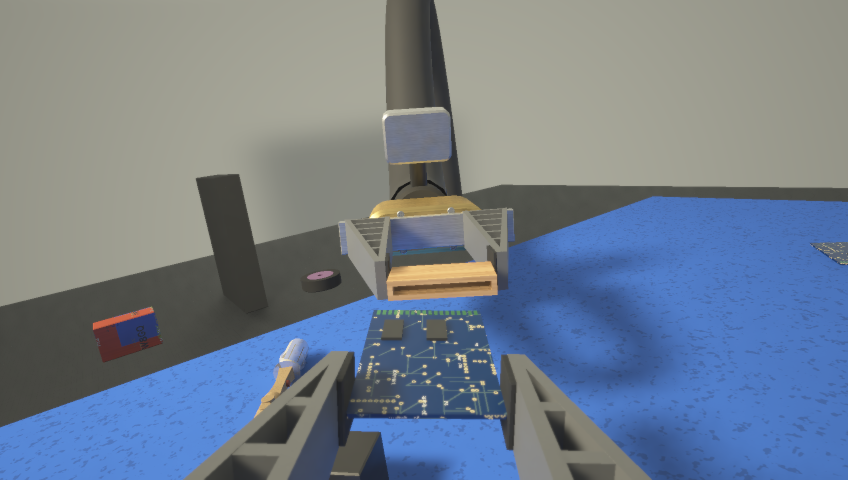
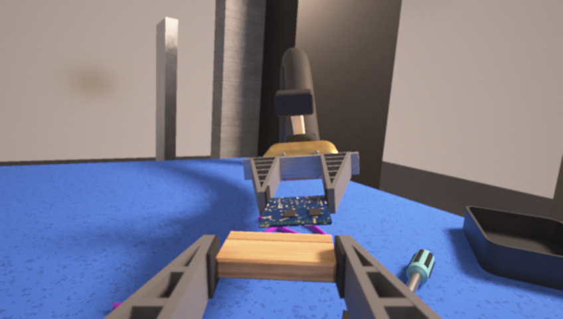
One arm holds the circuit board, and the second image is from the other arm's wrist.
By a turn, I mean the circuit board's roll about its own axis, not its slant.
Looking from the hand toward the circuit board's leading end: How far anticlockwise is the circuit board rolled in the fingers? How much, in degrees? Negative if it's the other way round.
0

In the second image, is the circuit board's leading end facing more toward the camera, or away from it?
toward
